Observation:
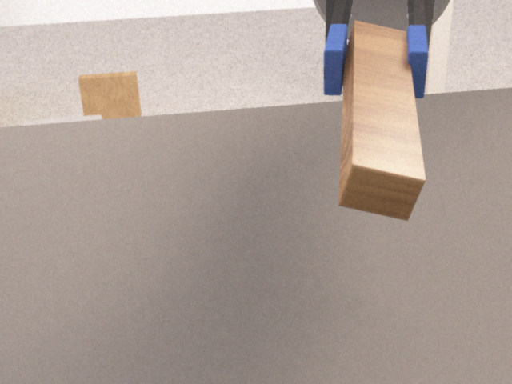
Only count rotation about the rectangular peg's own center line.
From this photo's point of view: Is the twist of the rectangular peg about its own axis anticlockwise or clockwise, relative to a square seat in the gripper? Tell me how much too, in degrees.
clockwise, 14°
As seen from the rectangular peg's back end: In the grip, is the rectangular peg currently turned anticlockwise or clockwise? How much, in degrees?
anticlockwise, 14°
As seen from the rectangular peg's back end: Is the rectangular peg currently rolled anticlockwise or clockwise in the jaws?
anticlockwise
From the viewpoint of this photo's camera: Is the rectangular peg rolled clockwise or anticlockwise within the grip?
clockwise
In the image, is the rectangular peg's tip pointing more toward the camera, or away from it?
toward
